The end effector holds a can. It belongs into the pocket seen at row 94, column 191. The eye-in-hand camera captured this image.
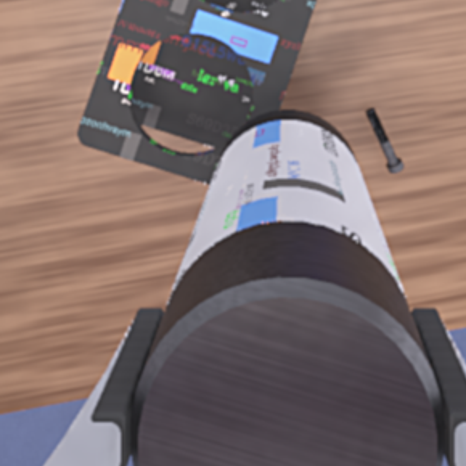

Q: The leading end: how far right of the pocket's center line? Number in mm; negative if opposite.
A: 43
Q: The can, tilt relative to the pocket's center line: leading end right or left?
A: right
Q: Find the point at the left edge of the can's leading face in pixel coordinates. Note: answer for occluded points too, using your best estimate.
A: (223, 169)
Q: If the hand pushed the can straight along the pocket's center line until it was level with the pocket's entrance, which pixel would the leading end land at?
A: (282, 144)
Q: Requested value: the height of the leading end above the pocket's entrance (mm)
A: 36
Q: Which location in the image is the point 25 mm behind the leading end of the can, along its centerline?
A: (287, 211)
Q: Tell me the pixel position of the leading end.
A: (287, 178)
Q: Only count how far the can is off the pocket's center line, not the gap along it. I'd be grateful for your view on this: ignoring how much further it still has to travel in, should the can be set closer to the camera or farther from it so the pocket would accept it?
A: closer
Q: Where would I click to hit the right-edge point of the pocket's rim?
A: (252, 101)
